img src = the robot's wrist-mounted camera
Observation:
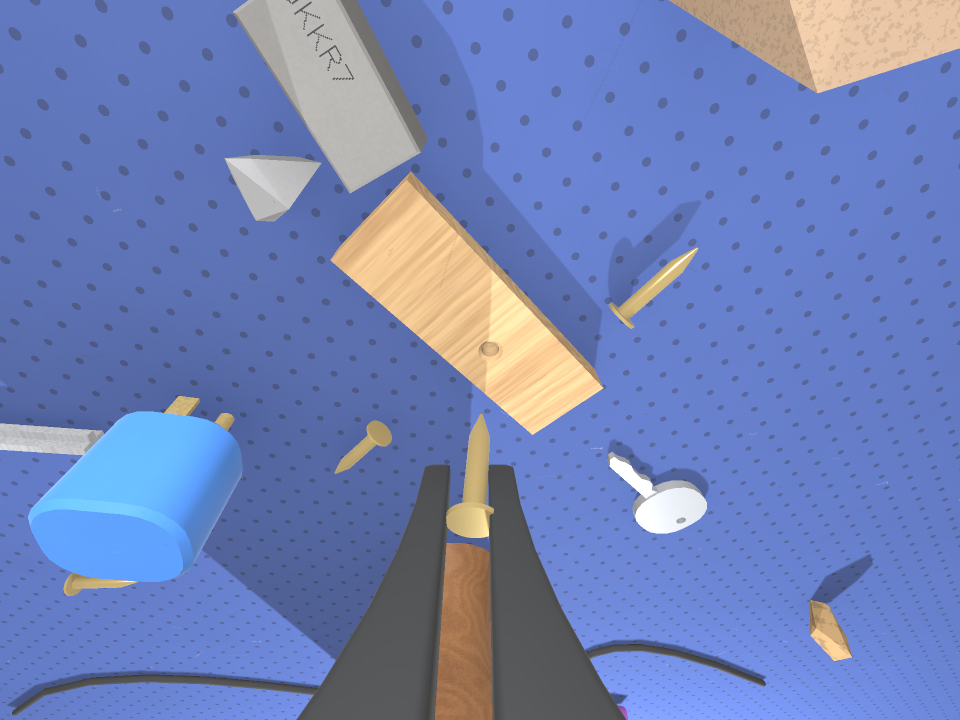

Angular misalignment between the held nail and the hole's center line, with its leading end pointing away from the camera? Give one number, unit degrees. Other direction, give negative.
-5

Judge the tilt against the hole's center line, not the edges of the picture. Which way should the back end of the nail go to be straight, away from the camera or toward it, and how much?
Toward the camera, 5 degrees.

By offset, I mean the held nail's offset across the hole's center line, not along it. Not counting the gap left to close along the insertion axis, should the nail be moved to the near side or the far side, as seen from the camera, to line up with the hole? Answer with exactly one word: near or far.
far

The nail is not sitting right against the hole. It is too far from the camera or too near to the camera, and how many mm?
Too near to the camera, by 3.1 mm.

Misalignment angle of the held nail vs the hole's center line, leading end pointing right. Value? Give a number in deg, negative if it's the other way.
6

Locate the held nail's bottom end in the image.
(481, 414)

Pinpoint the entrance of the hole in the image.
(490, 351)

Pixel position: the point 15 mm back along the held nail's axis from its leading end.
(477, 469)

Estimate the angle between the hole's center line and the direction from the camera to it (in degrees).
32

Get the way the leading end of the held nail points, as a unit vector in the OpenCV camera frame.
[0.06, -0.62, 0.78]

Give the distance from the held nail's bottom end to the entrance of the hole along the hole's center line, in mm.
31.1

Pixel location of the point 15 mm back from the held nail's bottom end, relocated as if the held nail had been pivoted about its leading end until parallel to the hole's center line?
(484, 464)

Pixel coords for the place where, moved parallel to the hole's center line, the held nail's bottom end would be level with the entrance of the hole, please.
(476, 343)
